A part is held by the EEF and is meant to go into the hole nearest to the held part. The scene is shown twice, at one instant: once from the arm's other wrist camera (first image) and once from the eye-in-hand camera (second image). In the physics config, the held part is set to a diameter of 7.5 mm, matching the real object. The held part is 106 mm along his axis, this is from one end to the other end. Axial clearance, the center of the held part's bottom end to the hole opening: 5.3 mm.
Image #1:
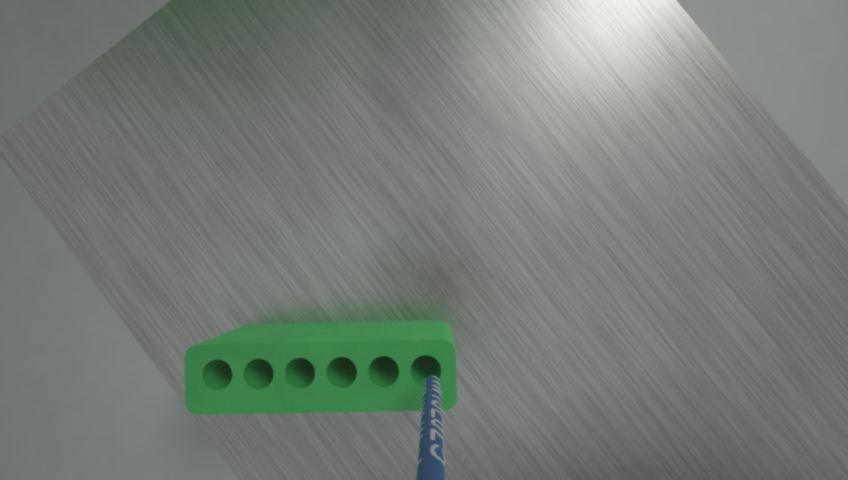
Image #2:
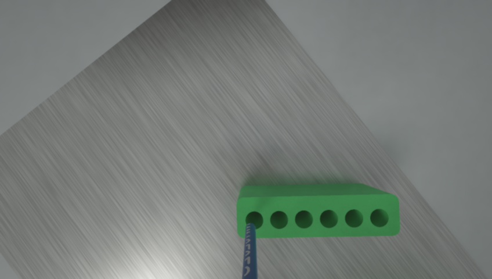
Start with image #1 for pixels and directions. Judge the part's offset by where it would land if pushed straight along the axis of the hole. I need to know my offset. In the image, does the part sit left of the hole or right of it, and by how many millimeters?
Right of it, 3 mm
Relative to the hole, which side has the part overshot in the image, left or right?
Right
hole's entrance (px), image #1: (425, 370)
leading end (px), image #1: (432, 374)
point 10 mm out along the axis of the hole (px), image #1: (425, 378)
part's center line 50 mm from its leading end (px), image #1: (431, 427)
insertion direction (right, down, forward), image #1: [0.03, 0.02, 1.00]
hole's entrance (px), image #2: (254, 220)
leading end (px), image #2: (250, 222)
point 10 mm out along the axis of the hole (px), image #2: (254, 225)
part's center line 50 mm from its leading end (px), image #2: (250, 255)
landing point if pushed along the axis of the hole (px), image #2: (250, 220)
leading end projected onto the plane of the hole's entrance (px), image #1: (432, 371)
